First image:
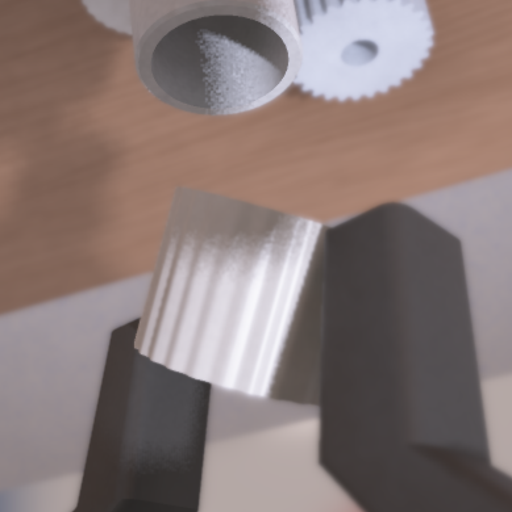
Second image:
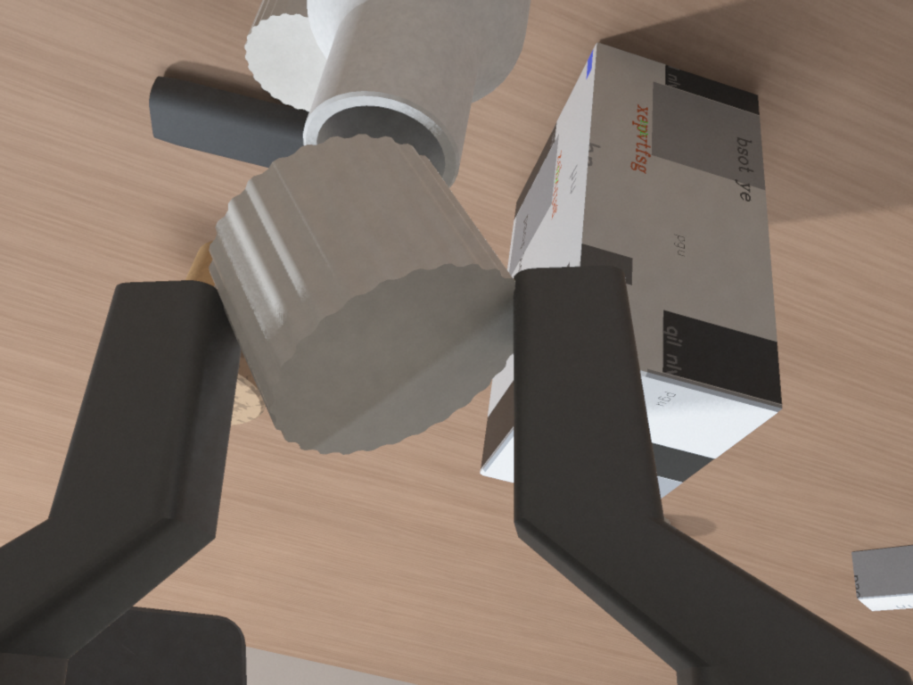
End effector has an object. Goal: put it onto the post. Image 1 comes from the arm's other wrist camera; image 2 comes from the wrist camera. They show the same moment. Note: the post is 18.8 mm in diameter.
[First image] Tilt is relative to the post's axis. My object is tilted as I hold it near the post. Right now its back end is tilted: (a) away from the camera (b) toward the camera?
a
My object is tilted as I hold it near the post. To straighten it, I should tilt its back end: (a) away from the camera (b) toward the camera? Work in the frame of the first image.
b
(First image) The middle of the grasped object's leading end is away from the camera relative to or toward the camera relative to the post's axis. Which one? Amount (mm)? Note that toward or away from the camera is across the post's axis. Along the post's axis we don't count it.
Away, 4.3 mm
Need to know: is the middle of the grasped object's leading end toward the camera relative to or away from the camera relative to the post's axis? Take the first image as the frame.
Away
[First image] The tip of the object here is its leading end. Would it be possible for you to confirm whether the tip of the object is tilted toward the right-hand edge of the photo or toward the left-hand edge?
It is tilted toward the right-hand edge.
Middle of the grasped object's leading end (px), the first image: (287, 220)
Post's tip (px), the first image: (221, 65)
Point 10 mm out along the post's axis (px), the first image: (231, 141)
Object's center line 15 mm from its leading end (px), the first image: (251, 349)
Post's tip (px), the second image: (380, 156)
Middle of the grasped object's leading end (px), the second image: (332, 238)
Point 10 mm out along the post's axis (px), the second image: (364, 220)
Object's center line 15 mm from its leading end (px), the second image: (393, 346)
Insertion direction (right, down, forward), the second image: [0.14, -0.83, 0.54]
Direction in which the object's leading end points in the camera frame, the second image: [-0.45, -0.72, 0.53]
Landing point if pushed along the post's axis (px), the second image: (367, 114)
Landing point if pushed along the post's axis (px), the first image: (264, 85)
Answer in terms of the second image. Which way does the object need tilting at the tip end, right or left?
Right
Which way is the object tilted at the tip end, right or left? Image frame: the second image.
Left
